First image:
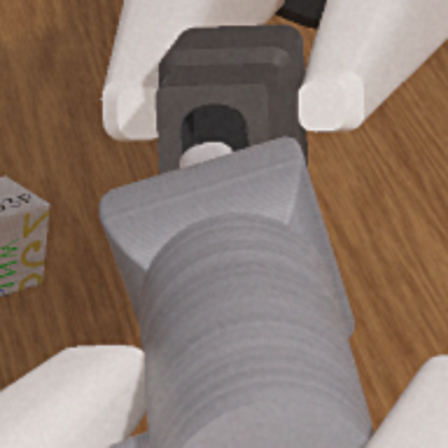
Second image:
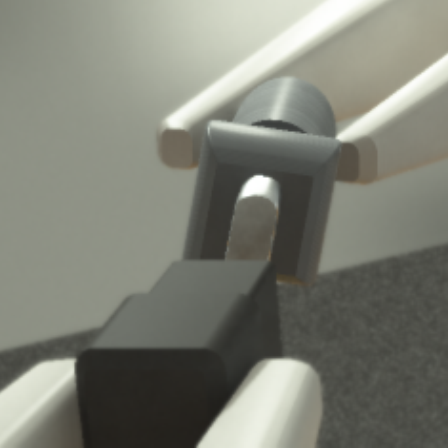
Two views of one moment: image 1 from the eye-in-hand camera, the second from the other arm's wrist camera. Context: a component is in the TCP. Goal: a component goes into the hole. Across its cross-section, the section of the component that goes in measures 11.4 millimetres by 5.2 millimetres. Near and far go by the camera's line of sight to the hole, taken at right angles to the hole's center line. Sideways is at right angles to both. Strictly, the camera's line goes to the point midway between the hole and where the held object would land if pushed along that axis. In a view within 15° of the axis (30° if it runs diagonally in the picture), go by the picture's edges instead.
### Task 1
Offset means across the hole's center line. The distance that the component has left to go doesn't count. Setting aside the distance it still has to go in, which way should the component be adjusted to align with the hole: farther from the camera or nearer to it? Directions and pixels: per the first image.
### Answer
Farther
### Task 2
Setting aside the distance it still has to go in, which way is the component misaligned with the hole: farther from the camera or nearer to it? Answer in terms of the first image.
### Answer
Nearer
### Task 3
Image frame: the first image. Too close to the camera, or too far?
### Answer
Too close.
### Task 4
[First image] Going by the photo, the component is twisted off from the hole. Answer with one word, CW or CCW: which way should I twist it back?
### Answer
CW
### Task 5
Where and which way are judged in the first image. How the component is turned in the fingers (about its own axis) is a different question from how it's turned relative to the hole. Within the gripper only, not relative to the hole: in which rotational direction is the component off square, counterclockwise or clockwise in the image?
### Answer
Counterclockwise
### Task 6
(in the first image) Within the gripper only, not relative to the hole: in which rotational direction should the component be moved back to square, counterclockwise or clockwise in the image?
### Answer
Clockwise
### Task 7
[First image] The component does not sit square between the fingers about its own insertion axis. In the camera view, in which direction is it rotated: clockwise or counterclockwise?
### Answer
Counterclockwise
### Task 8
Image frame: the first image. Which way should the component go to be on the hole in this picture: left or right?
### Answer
left
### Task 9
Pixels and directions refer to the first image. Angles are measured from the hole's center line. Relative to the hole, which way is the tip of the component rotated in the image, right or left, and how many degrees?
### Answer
Left, 14 degrees
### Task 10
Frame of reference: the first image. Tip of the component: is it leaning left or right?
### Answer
Left.
